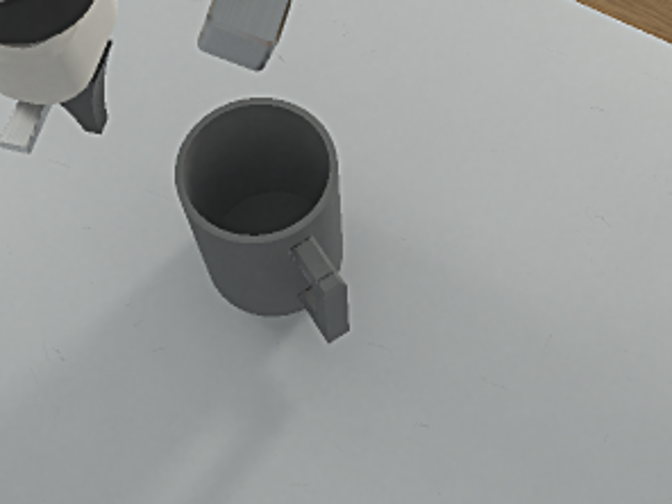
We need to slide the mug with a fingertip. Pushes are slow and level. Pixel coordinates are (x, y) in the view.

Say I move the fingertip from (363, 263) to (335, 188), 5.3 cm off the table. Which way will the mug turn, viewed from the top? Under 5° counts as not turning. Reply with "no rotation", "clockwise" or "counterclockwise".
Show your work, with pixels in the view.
In the view, it goes mostly up.
The center of mass is at (274, 228). Projected to the push's height, it's at (272, 219).
The push's line passes right of the center of mass.
Pushing up, right of the center of mass, turns it counterclockwise.
Answer: counterclockwise
